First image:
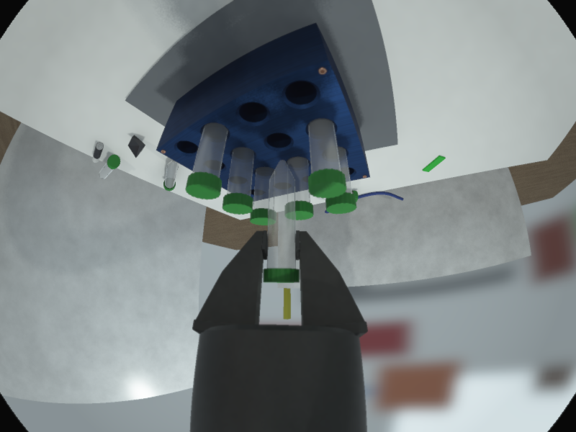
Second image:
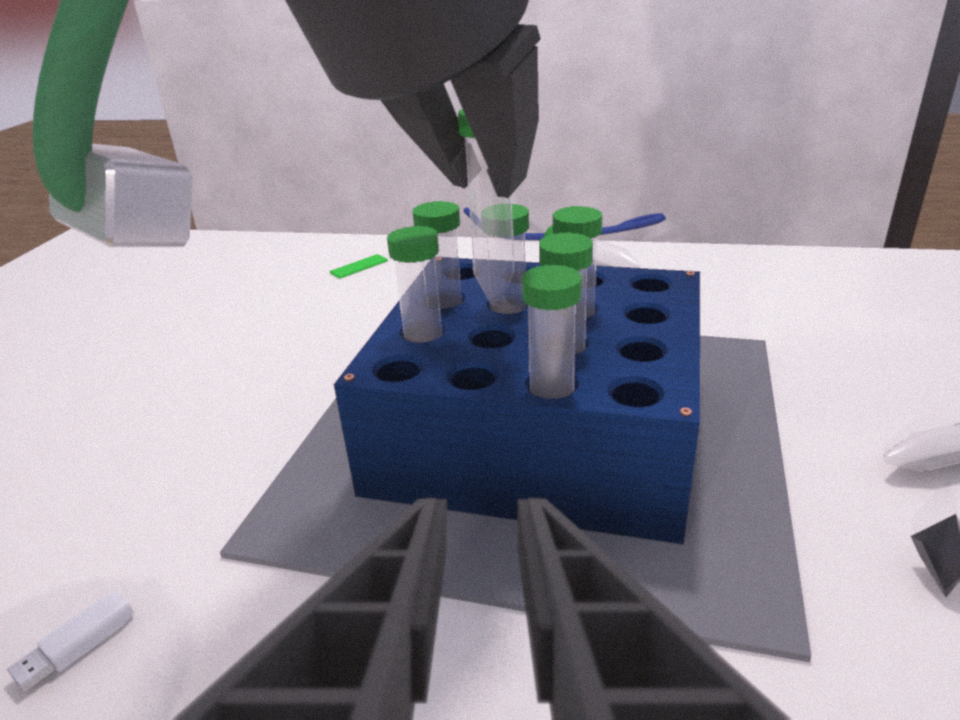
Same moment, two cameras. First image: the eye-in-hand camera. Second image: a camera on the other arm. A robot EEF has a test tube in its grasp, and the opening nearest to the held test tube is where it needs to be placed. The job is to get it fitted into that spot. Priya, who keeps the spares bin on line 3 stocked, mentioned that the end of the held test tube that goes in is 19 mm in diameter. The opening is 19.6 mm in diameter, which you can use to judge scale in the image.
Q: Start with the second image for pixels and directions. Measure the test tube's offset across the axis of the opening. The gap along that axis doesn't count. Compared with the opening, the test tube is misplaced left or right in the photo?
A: Right

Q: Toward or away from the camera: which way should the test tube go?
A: Toward the camera
